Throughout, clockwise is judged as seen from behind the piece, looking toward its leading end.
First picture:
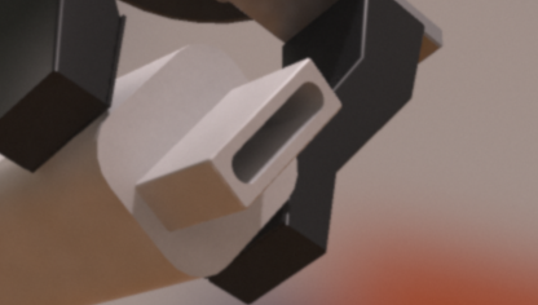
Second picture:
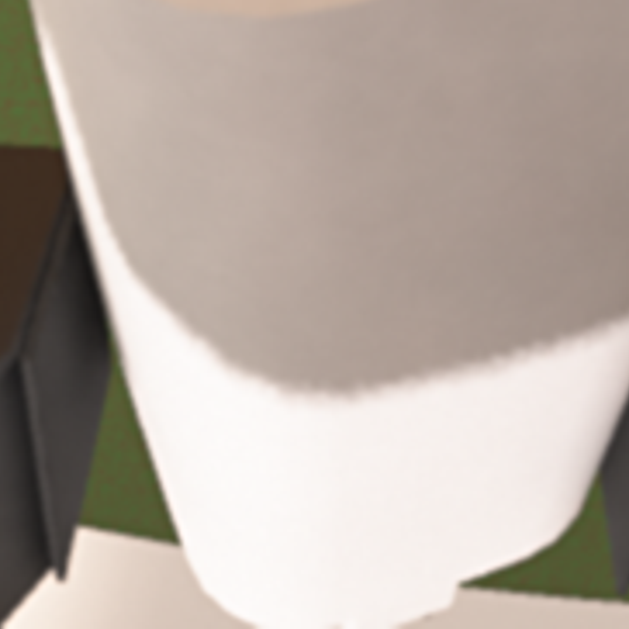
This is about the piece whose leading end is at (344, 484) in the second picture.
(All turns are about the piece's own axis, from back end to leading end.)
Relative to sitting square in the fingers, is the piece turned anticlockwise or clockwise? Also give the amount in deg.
Anticlockwise, 22 degrees

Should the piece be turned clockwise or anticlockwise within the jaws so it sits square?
Clockwise

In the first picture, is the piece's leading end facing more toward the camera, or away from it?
Toward
